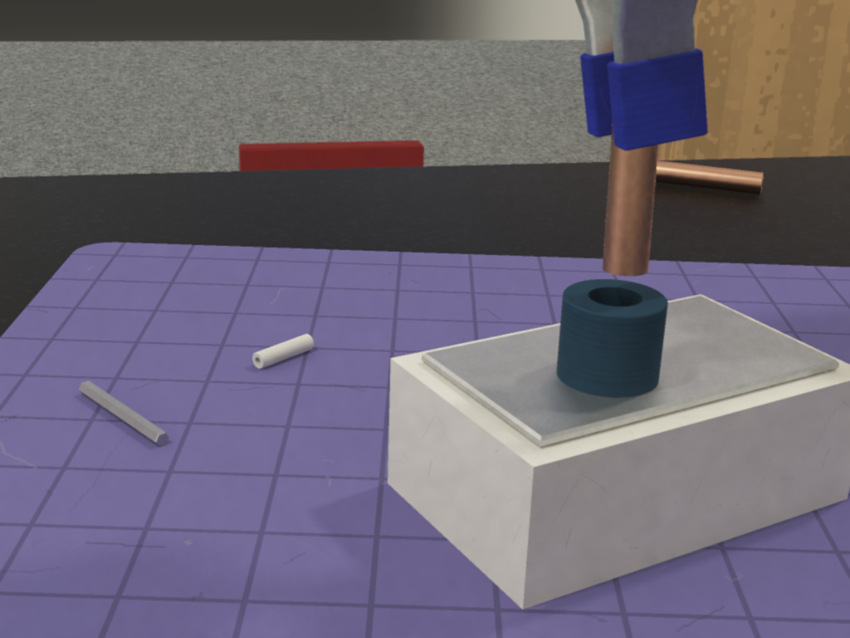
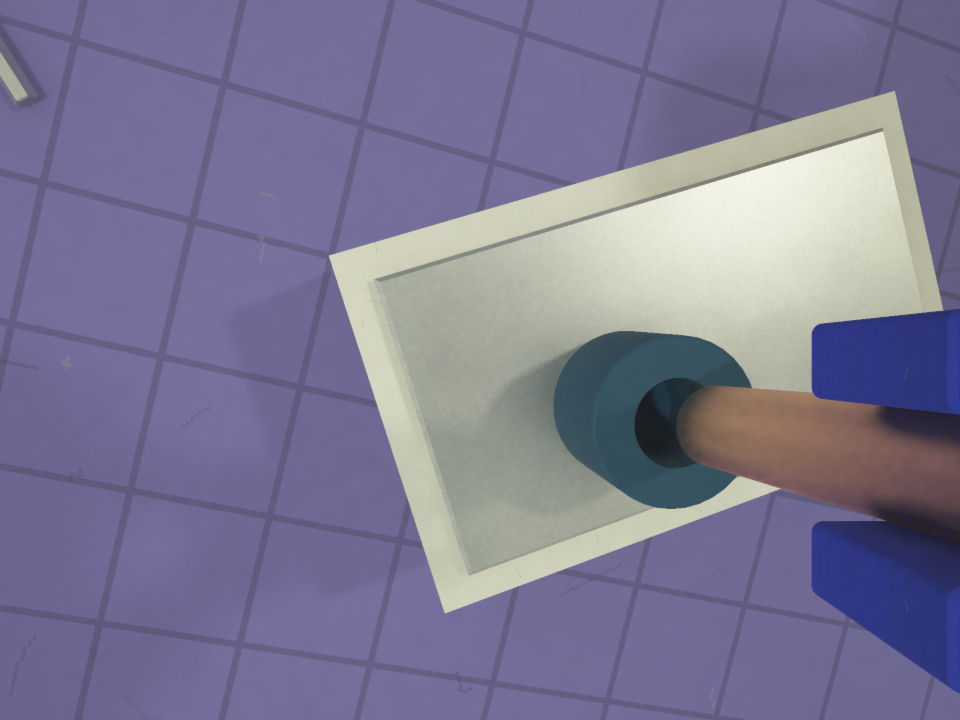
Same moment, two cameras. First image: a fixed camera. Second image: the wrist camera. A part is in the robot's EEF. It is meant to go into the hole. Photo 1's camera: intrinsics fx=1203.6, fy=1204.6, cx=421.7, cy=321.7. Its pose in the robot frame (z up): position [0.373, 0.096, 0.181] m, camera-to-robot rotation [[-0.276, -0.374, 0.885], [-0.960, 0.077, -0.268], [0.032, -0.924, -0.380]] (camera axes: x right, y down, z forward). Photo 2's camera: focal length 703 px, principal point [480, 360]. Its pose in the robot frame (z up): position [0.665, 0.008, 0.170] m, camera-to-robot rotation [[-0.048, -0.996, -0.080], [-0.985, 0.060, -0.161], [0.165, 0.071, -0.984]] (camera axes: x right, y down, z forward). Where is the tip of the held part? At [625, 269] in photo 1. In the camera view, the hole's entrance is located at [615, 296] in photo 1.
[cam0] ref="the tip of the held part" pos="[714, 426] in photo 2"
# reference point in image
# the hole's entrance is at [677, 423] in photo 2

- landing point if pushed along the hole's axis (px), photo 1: [622, 295]
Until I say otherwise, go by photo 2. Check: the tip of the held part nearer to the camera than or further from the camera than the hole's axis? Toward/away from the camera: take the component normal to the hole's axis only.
further
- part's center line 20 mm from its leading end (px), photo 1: [630, 195]
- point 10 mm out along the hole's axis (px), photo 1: [618, 261]
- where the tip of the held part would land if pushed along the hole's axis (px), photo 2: [691, 418]
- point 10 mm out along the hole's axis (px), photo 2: [708, 434]
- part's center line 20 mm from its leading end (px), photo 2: [797, 441]
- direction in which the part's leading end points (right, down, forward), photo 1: [-0.02, 0.95, 0.32]
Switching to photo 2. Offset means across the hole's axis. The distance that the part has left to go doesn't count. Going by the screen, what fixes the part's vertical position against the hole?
Bring it lower
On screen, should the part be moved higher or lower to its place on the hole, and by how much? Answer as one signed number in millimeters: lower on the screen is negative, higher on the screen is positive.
-1 mm
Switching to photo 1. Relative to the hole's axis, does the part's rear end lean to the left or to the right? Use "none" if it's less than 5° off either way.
none
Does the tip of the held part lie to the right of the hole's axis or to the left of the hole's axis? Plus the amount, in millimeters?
2 mm right
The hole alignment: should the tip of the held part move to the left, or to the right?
left
